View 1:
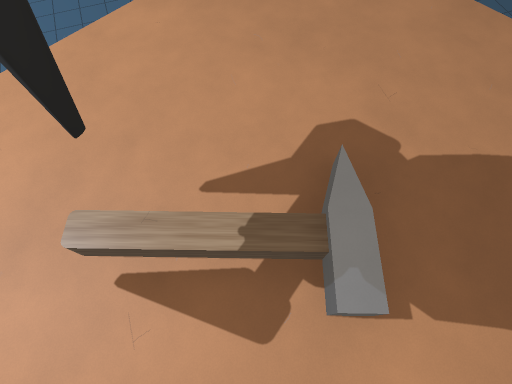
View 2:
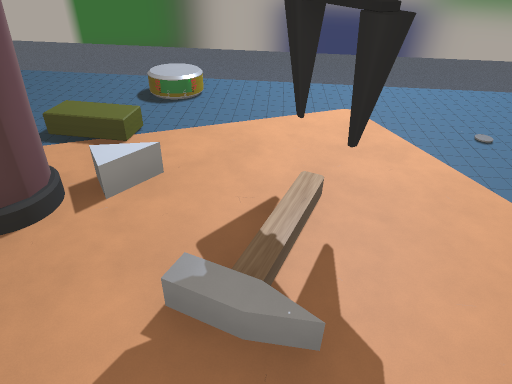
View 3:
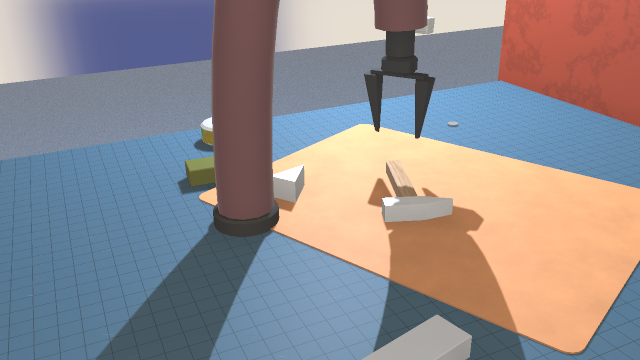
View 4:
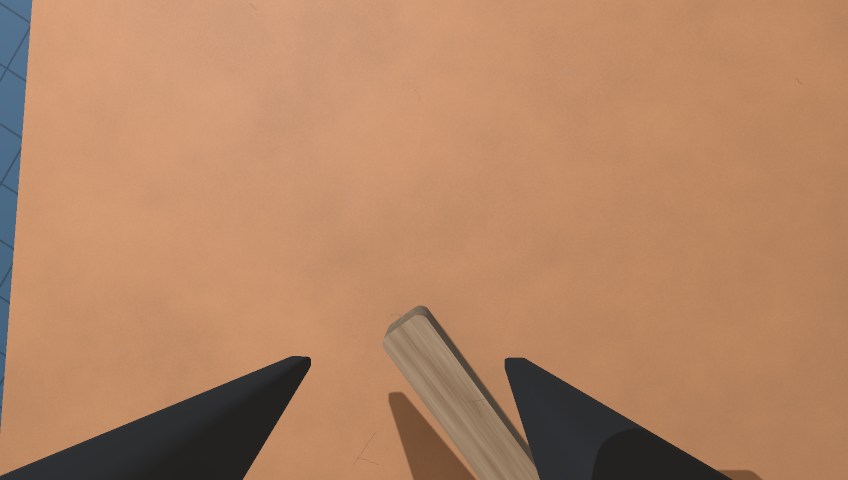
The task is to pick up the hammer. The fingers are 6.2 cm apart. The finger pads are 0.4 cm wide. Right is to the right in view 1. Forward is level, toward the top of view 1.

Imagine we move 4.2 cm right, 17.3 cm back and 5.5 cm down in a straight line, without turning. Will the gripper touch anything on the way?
No.
